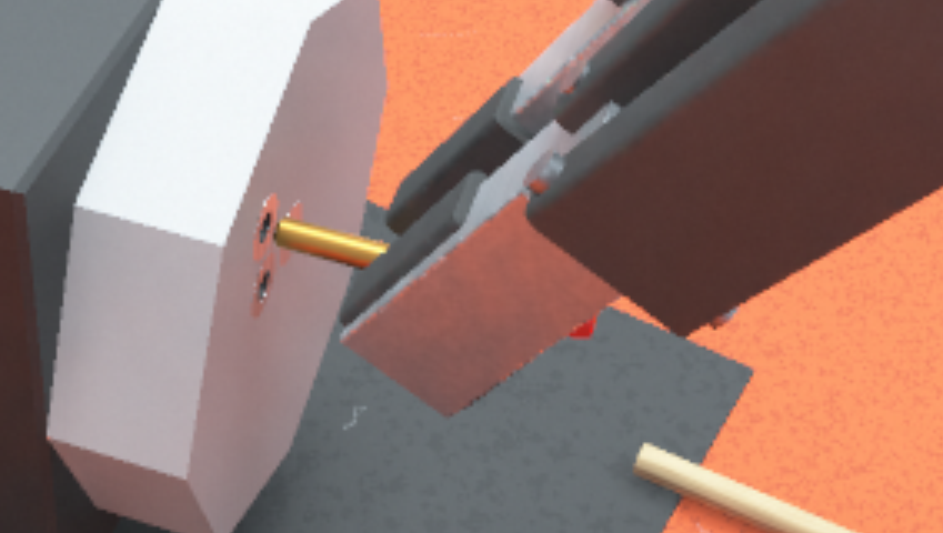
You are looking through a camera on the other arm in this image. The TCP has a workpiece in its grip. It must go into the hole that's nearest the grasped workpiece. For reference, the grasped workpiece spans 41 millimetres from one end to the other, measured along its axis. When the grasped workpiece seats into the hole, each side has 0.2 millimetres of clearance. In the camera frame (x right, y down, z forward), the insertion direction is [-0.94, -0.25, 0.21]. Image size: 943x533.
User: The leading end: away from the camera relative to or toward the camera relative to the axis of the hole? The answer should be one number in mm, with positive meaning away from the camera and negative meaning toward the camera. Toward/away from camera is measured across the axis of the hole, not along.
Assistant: 0.0

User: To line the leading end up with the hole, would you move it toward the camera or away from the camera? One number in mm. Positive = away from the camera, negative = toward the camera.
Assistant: 0.0

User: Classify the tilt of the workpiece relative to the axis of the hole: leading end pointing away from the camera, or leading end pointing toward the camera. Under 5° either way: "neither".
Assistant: neither

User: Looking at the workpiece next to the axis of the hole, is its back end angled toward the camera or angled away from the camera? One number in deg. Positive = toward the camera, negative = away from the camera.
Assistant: 0

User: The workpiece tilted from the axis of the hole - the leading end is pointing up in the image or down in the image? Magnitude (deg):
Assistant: 0°
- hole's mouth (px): (265, 227)
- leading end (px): (277, 230)
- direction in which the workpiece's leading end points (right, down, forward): [-0.95, -0.25, 0.21]
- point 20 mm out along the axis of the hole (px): (415, 268)
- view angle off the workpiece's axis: 77°
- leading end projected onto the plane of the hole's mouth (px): (265, 227)
